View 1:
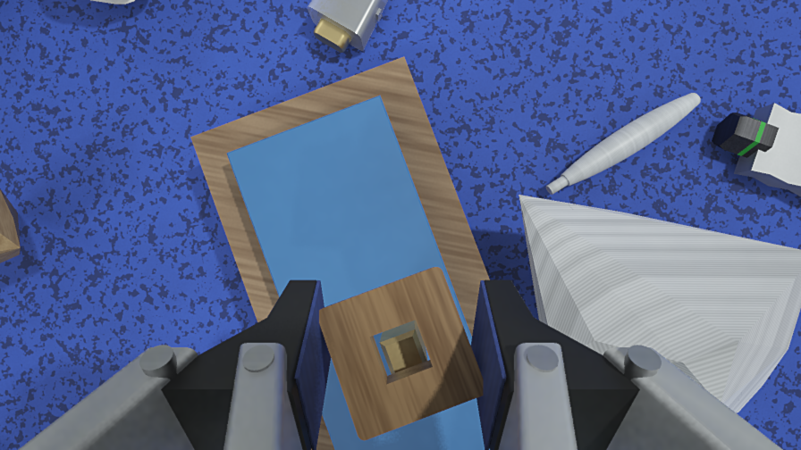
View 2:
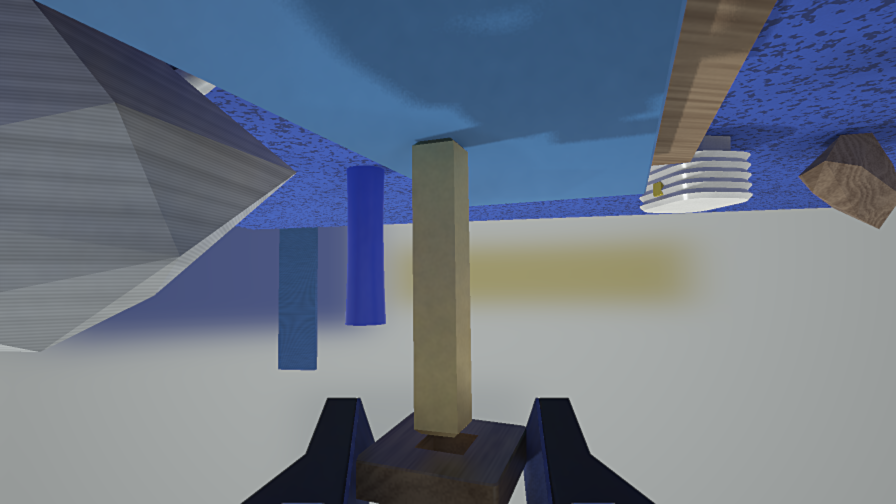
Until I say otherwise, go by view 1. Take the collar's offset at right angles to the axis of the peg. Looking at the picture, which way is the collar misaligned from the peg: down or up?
Up

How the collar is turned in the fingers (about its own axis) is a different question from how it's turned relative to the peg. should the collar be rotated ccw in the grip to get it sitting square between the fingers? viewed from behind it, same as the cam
no

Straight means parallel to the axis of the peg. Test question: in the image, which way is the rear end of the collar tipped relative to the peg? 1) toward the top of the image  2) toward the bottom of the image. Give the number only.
1

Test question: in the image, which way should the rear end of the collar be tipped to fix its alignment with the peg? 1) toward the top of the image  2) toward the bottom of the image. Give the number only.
2

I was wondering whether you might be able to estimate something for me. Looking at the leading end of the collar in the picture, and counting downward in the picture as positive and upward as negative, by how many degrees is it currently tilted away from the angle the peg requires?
+4°
